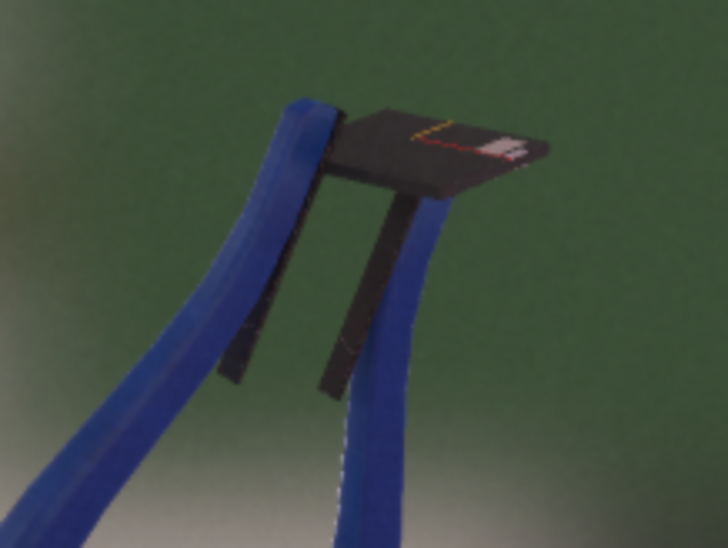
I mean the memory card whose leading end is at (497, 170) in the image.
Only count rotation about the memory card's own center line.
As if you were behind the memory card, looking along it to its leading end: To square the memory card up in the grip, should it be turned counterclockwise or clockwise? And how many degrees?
counterclockwise, 26 degrees
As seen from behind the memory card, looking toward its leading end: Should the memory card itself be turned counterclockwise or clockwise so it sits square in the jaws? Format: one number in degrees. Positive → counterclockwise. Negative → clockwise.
26
